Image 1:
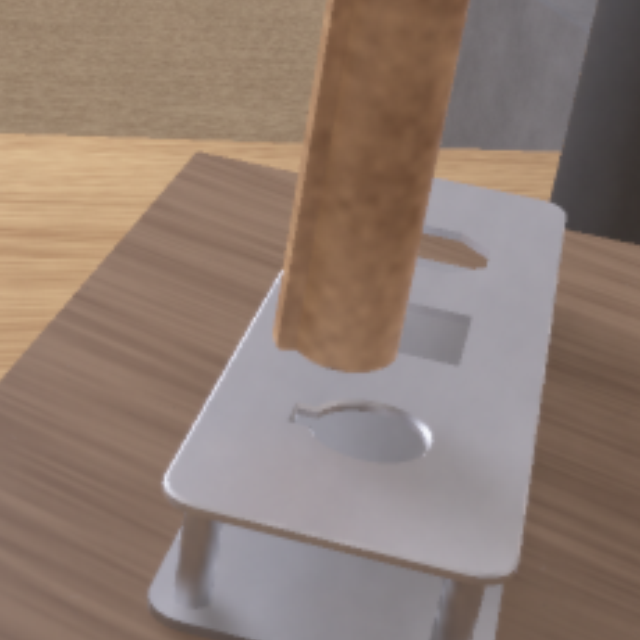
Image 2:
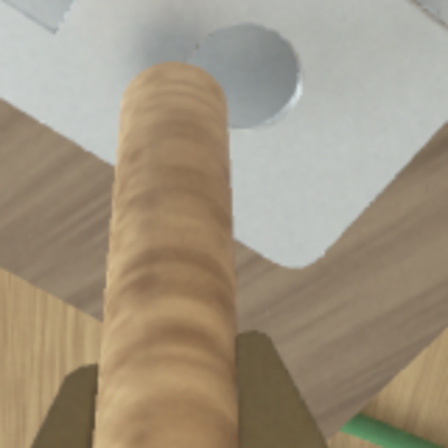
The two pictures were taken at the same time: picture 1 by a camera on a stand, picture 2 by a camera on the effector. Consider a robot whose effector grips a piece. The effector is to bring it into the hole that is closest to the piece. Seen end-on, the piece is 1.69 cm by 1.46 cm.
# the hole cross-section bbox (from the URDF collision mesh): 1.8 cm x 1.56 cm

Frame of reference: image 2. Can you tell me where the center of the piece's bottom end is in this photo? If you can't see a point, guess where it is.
(173, 109)

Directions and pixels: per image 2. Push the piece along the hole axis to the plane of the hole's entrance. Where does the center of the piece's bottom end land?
(174, 85)

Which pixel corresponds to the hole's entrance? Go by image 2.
(243, 80)

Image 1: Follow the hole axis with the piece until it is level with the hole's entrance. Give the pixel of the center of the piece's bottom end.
(334, 394)

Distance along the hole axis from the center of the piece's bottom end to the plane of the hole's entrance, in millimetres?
7.0 mm

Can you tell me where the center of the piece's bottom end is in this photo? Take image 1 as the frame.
(343, 350)

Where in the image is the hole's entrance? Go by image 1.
(369, 430)

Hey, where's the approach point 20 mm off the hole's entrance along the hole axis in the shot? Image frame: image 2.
(248, 153)

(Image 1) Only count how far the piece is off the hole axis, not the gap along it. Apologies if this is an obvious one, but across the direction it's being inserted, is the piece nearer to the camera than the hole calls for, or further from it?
further

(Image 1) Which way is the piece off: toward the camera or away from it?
Away from the camera, 7.9 mm.

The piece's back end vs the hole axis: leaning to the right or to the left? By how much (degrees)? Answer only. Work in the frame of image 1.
0 degrees

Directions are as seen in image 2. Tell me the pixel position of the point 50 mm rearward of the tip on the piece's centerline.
(170, 337)

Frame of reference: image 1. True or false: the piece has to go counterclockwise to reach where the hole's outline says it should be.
False.

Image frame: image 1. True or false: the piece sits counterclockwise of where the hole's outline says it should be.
True.

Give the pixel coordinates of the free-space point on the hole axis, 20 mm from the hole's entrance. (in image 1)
(397, 294)
